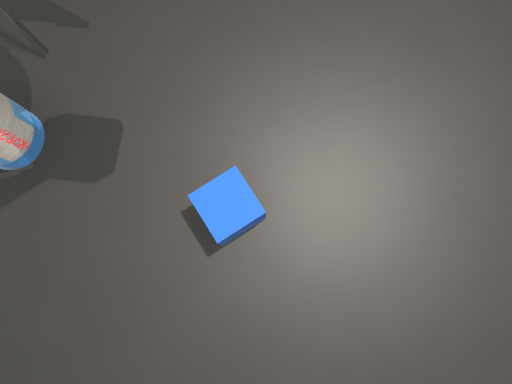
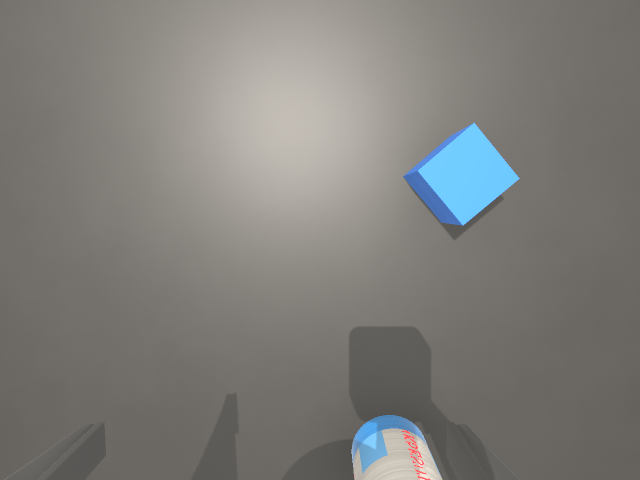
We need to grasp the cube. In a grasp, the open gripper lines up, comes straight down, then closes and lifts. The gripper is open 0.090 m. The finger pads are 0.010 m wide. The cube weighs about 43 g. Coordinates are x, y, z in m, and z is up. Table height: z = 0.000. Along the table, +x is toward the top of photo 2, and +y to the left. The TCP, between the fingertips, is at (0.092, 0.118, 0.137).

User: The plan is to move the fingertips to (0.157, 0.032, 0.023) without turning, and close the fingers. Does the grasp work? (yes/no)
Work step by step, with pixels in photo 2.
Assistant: Open fingertips: (375, 200) and (542, 199)
Their height above the table: 0.023 m
Way in: clear.
The fingers overlap it by 0.013 m from their tips.
They meet a corner or a slope.
That's too steep for friction to hold.
Answer: no
